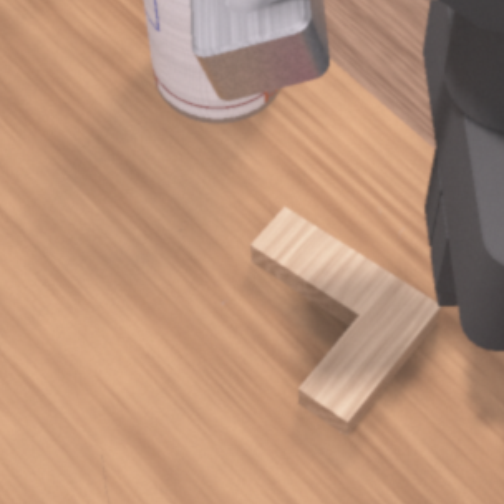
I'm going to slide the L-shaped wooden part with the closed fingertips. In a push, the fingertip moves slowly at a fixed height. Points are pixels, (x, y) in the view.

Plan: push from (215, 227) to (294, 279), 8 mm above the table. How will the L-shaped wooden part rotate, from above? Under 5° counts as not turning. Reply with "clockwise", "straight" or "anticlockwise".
straight
